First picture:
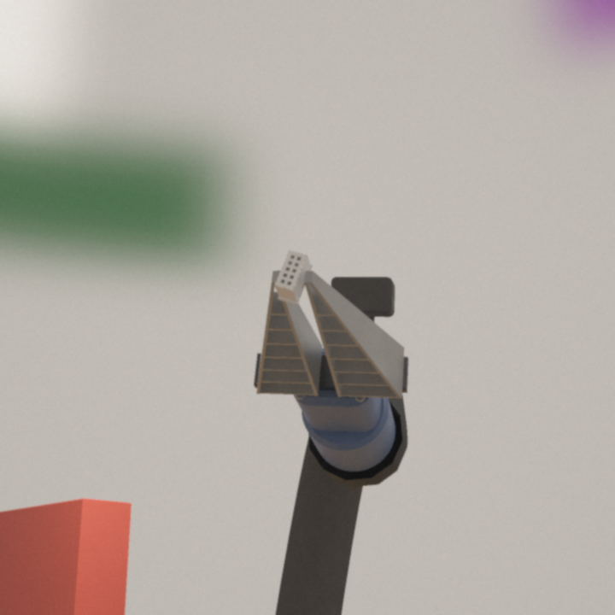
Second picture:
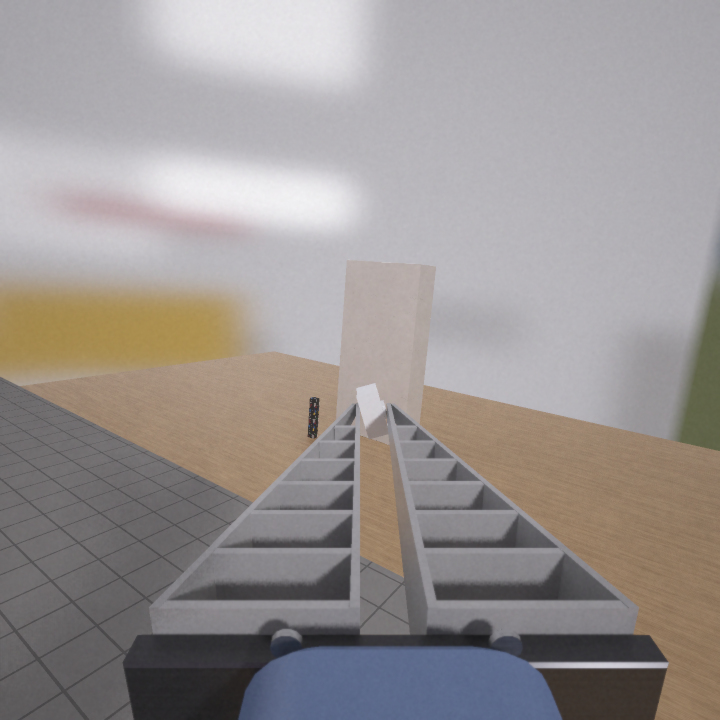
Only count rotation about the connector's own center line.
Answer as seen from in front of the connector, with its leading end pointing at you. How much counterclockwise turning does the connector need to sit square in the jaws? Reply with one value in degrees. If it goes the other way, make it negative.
+15
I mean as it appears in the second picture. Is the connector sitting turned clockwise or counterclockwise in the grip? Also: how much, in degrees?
15° counterclockwise
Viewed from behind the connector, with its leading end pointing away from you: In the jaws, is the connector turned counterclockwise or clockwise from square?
counterclockwise
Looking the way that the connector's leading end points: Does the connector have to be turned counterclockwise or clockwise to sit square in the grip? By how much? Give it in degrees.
15° clockwise
